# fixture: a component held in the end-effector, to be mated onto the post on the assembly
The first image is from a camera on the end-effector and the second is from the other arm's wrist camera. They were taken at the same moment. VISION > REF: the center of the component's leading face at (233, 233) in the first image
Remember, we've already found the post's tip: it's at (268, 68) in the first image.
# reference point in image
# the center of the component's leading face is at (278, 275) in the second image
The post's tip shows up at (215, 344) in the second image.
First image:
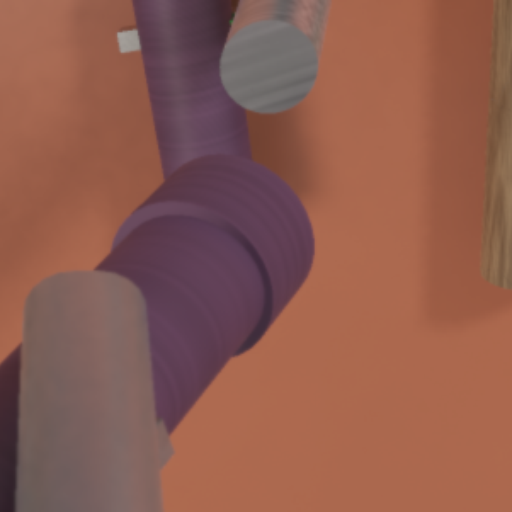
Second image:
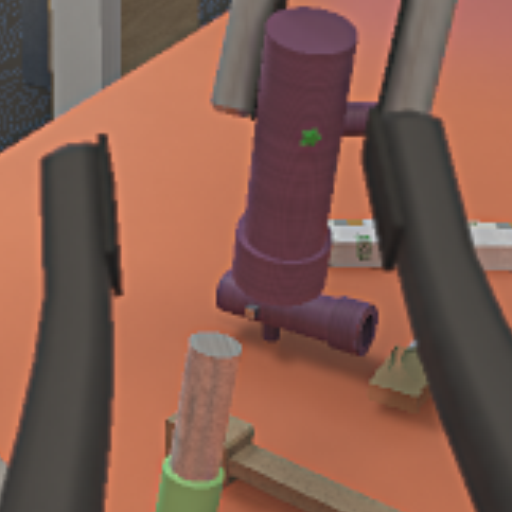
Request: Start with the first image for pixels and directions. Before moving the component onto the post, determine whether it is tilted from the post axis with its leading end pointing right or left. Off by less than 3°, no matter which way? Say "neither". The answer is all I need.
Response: right

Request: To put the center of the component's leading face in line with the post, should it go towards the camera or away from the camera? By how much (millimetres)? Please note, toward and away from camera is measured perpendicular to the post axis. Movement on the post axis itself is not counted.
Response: towards, 11 mm

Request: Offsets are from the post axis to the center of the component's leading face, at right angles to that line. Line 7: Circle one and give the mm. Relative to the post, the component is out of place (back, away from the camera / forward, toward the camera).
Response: Back, away from the camera, 11 mm

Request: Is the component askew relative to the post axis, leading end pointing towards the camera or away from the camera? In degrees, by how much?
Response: towards, 2°

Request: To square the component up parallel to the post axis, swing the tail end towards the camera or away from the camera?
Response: towards
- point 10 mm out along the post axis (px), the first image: (257, 107)
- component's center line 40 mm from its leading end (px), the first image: (51, 439)
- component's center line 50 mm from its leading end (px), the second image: (306, 67)
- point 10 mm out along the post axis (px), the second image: (222, 302)
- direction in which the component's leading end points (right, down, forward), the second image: [-0.02, 0.83, 0.56]
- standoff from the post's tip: 19 mm
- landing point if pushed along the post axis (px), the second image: (263, 358)
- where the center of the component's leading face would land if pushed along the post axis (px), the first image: (255, 149)

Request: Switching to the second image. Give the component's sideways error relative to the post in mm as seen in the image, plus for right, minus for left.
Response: +10 mm

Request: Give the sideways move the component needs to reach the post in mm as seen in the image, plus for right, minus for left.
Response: -10 mm
